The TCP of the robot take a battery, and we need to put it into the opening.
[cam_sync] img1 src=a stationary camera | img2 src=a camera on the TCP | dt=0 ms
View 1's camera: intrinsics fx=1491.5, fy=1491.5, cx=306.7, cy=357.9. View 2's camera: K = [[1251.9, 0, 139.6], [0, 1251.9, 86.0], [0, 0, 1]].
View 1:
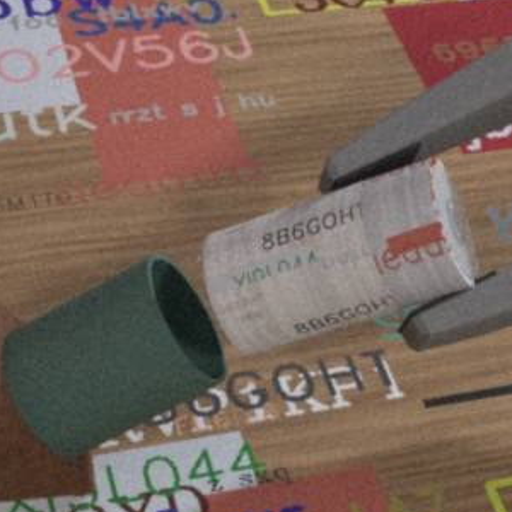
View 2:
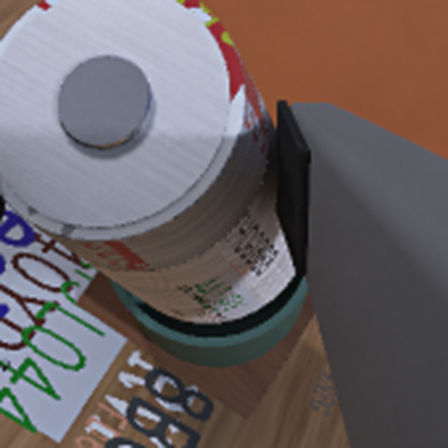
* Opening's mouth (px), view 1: [188, 318]
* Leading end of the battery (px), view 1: [231, 294]
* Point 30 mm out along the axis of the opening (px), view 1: [288, 266]
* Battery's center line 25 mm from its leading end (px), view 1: [320, 265]
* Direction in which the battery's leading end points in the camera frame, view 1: [-0.91, 0.28, 0.32]
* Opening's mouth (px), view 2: [210, 235]
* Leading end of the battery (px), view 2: [209, 221]
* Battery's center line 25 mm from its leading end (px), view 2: [174, 181]
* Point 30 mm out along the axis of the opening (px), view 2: [204, 200]
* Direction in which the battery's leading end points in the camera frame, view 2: [0.25, 0.33, 0.91]
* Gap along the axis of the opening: 13 mm
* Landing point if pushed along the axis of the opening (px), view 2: [211, 235]
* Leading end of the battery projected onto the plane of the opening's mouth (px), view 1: [187, 318]
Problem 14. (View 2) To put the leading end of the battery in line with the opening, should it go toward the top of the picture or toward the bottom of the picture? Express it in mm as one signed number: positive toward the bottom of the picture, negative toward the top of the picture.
0
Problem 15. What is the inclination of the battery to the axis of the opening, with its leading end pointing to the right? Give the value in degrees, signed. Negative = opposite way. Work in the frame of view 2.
10
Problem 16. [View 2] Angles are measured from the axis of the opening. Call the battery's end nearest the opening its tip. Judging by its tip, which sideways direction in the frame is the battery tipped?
Right
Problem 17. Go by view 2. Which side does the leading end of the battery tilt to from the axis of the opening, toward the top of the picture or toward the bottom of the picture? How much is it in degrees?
Down, 3 deg
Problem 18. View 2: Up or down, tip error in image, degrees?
Down 3°
